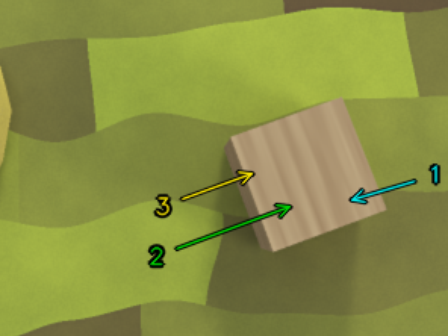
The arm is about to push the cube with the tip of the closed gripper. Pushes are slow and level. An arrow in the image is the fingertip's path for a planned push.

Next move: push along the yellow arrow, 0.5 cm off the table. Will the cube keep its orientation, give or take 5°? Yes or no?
No
